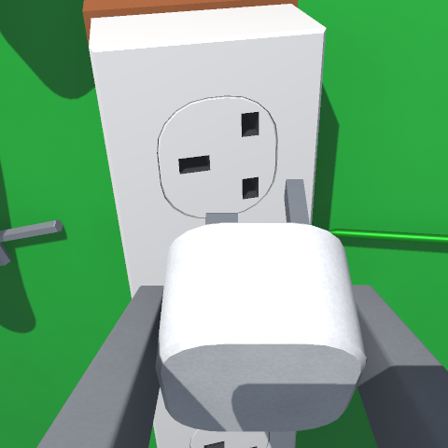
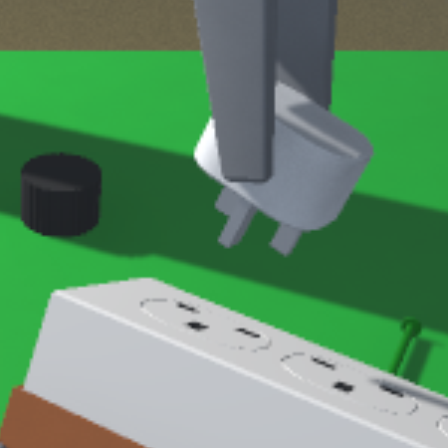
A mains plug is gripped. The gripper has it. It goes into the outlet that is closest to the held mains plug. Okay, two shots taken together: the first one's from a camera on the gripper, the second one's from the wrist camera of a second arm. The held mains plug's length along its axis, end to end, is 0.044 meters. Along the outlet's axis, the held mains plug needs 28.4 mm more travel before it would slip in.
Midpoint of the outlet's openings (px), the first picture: (219, 161)
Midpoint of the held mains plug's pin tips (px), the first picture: (251, 216)
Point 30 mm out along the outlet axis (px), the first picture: (242, 219)
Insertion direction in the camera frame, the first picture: [-0.22, -0.50, 0.84]
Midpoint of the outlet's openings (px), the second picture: (206, 323)
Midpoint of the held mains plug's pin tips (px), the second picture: (238, 237)
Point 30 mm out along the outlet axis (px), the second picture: (235, 231)
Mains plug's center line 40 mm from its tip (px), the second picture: (297, 126)
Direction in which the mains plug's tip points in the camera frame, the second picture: [-0.43, 0.81, 0.39]
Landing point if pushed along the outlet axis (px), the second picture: (211, 323)
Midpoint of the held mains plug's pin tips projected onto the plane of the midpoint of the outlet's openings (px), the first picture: (228, 162)

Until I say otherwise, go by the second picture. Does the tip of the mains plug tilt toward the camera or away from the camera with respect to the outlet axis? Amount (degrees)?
Away, 17°

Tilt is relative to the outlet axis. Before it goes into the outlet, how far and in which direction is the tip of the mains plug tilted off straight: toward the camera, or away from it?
17° away from the camera

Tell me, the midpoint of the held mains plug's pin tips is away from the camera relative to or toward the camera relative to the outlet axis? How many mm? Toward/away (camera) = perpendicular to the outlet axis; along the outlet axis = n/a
Away, 2.3 mm

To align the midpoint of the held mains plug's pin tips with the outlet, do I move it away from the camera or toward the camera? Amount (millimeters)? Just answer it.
Toward, 2.3 mm

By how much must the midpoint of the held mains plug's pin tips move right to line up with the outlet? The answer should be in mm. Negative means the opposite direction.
-1.5

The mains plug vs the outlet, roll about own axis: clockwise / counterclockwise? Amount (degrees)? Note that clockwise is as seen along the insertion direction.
0°

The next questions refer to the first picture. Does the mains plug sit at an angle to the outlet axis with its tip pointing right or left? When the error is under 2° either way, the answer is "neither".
Right

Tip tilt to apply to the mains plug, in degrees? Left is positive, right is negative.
+16°
